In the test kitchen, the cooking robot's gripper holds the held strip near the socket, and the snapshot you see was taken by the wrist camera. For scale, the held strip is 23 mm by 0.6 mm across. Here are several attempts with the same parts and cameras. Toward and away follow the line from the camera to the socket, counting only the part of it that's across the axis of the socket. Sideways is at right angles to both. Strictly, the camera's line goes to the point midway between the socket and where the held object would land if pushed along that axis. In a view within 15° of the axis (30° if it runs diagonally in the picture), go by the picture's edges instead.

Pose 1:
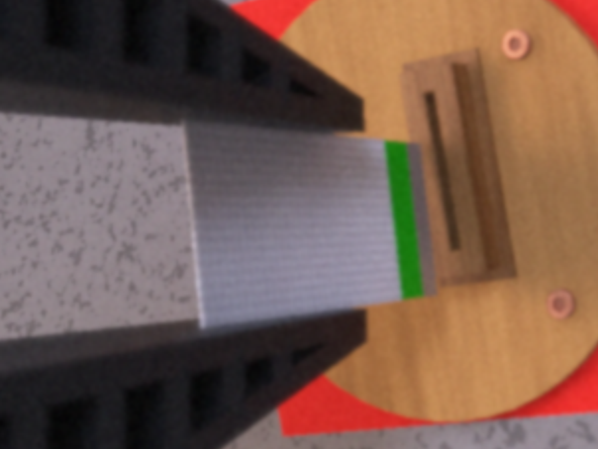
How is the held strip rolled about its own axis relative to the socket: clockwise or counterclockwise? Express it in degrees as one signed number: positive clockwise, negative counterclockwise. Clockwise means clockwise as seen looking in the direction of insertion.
0
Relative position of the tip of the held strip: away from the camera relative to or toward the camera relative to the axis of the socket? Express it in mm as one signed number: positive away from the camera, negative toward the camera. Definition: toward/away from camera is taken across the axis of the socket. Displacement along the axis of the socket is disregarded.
+2.8
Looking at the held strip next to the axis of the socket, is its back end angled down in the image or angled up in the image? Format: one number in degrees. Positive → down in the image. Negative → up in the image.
-5
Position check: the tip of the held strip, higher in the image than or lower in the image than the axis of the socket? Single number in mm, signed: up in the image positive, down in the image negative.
-6.6
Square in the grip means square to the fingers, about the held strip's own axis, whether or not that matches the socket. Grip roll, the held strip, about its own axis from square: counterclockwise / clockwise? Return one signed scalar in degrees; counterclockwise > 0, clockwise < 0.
+7
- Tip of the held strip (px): [427, 219]
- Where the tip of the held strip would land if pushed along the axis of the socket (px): [433, 217]
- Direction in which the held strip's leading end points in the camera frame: [0.40, 0.01, 0.91]
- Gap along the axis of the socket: 1.9 mm

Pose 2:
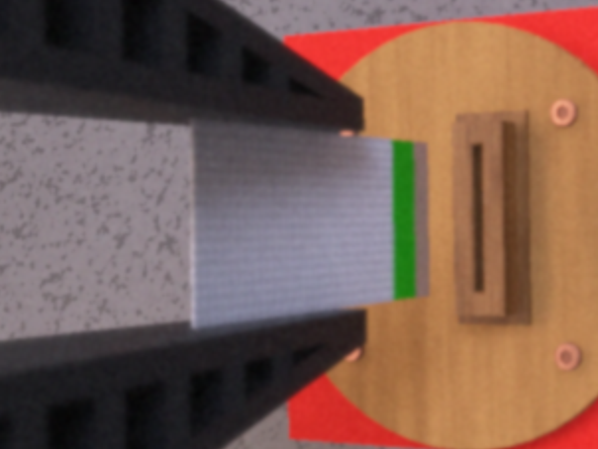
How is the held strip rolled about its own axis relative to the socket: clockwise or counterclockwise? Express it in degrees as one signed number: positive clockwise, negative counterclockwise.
0
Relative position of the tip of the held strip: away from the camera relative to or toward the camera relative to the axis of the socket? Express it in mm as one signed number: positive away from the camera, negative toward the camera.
0.0
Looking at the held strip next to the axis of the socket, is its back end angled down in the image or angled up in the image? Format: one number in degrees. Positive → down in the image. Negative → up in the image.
0
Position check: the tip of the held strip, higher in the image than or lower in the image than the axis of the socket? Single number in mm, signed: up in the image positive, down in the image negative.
0.0
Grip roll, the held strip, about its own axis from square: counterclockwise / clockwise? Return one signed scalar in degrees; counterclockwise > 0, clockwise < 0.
0
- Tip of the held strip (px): [427, 219]
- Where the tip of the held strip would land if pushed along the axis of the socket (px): [477, 218]
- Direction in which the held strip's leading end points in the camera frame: [0.40, 0.01, 0.91]
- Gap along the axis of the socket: 16.2 mm

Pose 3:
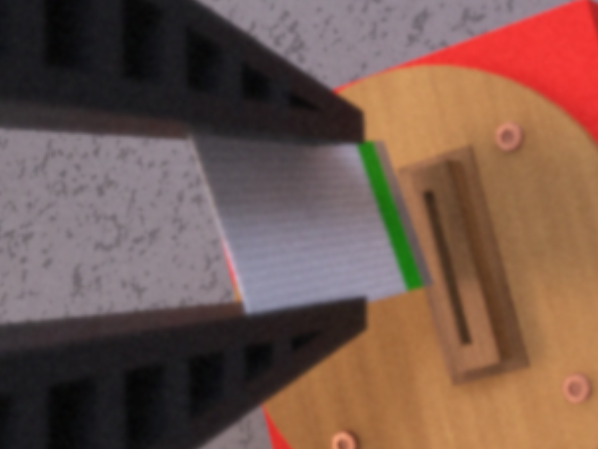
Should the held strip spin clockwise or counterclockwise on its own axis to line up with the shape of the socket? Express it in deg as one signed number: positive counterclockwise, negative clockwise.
-4
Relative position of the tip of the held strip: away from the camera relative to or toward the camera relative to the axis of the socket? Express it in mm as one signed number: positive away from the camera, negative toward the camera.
+4.4
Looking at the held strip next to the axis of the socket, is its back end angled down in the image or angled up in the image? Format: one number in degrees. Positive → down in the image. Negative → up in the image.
+2
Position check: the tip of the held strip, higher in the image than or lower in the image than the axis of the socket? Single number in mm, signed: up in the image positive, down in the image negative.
+8.8
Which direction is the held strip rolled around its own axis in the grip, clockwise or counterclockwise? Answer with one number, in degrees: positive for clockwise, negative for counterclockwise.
-19
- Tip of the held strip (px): [407, 212]
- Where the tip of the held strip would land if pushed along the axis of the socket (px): [416, 212]
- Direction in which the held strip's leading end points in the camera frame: [0.27, -0.03, 0.96]
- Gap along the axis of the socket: 2.9 mm

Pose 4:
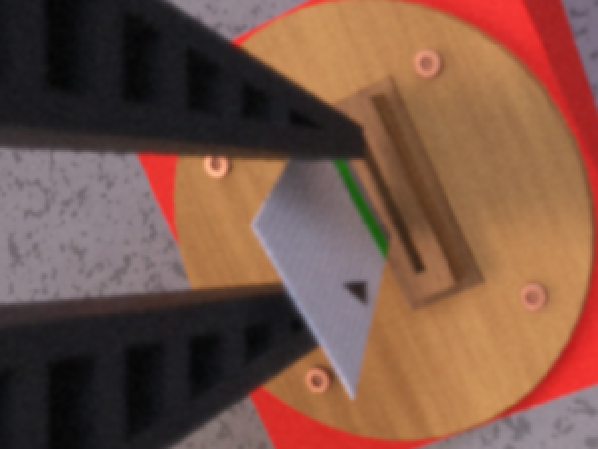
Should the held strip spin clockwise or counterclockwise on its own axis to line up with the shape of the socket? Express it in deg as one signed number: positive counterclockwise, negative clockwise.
+2
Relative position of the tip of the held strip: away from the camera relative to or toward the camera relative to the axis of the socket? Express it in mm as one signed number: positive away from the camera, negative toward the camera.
+0.9
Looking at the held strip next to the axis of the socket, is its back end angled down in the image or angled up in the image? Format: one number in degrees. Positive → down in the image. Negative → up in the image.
+14
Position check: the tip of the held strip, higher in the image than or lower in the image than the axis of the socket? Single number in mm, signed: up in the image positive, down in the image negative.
+6.2
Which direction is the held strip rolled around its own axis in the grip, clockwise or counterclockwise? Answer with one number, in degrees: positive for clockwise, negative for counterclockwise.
-24
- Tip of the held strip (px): [355, 172]
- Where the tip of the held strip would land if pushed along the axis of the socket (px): [366, 167]
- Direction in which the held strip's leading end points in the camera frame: [-0.06, -0.32, 0.95]
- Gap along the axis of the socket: 4.2 mm

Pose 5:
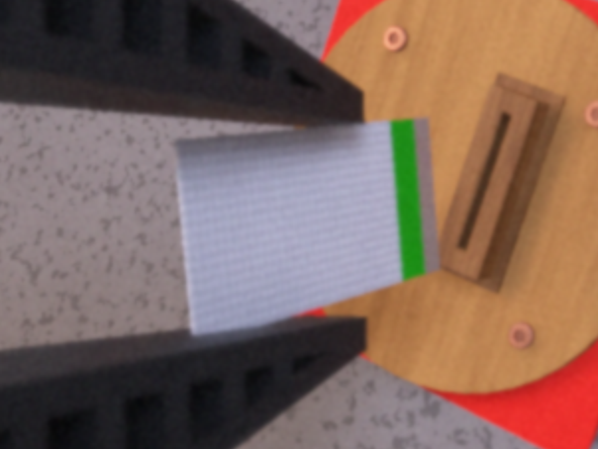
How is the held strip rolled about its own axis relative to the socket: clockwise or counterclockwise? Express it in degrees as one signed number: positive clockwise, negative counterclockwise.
-22
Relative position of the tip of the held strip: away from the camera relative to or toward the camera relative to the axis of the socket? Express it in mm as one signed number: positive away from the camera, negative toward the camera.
-2.3
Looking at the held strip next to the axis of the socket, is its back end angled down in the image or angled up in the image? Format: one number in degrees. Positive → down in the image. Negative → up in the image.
+7
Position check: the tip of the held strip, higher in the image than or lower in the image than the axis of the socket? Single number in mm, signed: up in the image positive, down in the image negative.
-2.1
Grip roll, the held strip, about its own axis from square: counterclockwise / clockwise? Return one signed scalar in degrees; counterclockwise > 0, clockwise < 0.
0
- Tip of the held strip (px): [432, 193]
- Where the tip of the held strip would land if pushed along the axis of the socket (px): [495, 195]
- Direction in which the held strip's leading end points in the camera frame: [0.44, -0.11, 0.89]
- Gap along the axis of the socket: 20.7 mm

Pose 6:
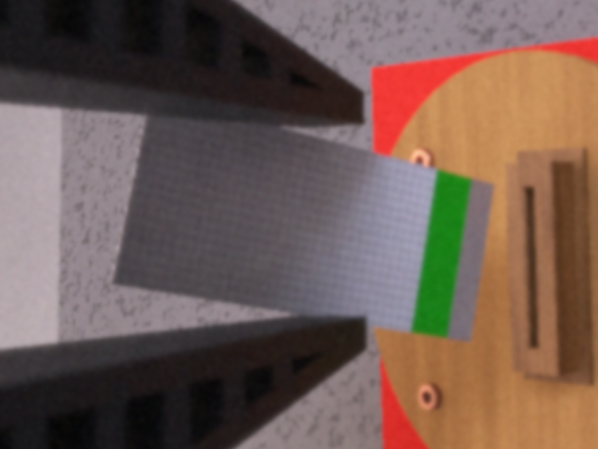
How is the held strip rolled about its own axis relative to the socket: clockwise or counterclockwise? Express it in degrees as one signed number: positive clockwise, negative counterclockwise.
0
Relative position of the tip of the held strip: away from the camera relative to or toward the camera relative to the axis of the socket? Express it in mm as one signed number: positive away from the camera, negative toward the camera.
+1.0
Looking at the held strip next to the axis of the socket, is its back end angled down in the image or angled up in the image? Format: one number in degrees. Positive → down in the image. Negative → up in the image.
-15
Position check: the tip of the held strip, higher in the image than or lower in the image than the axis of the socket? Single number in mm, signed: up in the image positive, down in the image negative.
+1.6
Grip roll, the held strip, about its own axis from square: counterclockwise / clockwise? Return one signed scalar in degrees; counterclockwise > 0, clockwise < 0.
+1
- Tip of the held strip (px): [481, 262]
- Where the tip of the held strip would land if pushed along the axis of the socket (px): [525, 257]
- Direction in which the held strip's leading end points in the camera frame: [0.77, 0.21, 0.61]
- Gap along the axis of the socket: 9.5 mm

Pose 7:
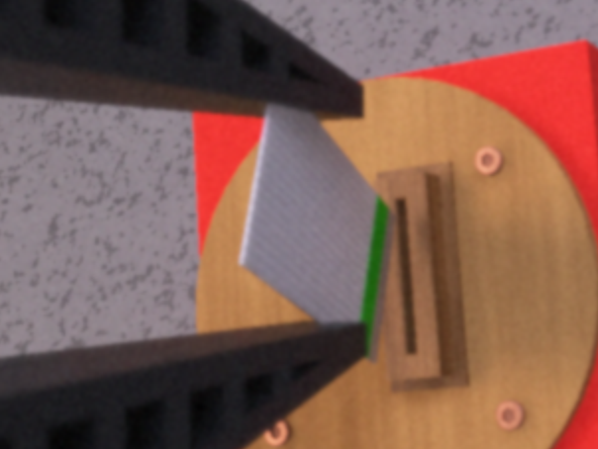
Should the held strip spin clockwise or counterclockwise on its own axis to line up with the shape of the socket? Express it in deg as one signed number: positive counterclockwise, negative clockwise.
+6
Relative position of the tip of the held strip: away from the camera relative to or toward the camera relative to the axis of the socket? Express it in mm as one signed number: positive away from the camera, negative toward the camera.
+0.4
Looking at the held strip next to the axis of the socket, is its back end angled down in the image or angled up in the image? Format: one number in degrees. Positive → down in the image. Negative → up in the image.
-15
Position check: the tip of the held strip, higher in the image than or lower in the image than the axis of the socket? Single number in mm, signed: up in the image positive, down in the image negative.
-2.0
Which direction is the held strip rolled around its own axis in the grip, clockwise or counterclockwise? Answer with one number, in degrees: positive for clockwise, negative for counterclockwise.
+3
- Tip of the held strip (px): [384, 288]
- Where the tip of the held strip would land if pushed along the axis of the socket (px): [402, 289]
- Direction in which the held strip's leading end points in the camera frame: [0.13, 0.35, 0.93]
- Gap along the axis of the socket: 5.8 mm

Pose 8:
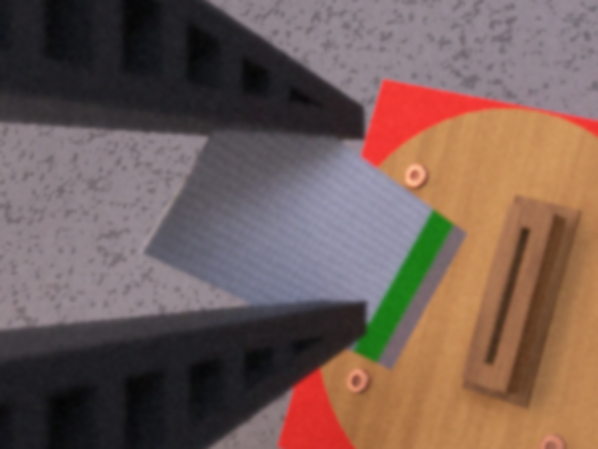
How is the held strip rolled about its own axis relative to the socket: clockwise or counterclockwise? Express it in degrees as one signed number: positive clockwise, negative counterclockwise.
+9
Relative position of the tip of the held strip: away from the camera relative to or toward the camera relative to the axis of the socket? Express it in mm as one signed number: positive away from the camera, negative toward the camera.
-3.1
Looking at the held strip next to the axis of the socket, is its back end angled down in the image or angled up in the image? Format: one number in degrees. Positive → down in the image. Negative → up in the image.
-11
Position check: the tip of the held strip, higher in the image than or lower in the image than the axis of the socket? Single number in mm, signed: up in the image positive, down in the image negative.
-3.3
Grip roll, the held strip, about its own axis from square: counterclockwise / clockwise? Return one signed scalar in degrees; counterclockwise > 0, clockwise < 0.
-22
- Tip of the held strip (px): [428, 300]
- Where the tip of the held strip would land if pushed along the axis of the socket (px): [518, 318]
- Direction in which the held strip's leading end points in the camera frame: [0.42, 0.38, 0.82]
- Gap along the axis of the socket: 29.4 mm
